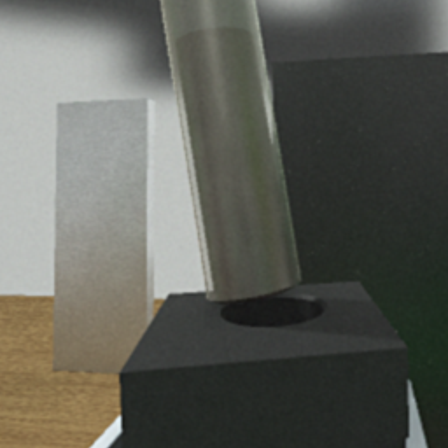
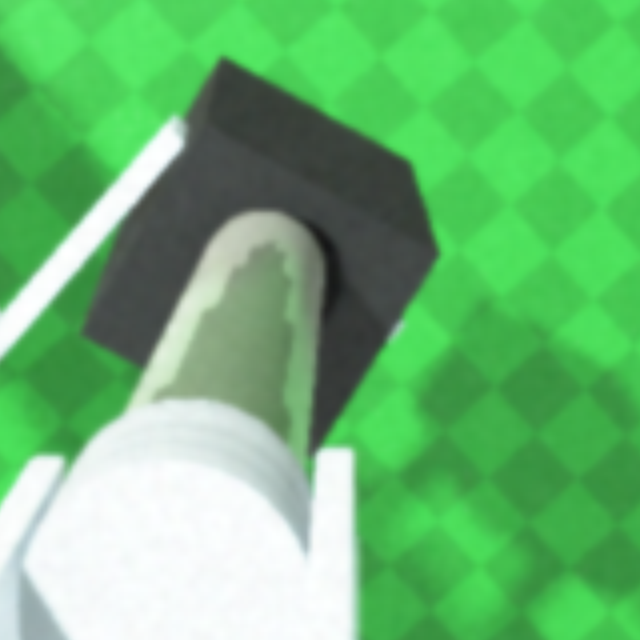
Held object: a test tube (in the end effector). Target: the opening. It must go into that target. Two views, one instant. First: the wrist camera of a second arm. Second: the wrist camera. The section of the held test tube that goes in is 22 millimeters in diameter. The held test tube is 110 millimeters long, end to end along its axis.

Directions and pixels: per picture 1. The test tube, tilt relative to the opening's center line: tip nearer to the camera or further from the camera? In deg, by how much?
Nearer, 6°
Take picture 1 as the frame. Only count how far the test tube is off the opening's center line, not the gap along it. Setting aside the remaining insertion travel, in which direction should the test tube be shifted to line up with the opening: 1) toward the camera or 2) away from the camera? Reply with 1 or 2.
1
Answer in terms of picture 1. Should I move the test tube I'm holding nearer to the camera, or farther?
I should move it nearer.
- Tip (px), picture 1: (255, 292)
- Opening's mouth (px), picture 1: (274, 308)
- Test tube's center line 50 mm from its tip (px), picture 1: (222, 83)
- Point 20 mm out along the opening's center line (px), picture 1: (272, 222)
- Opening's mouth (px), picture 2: (281, 278)
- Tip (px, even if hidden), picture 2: (264, 270)
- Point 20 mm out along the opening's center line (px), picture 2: (280, 330)
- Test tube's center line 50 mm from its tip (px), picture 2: (235, 369)
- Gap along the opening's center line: 3.7 mm
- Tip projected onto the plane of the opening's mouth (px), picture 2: (264, 261)
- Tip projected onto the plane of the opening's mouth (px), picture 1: (255, 308)
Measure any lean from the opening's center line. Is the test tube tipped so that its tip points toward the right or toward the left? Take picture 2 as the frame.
Its tip points toward the right.
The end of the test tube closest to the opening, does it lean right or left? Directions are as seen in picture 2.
It leans right.
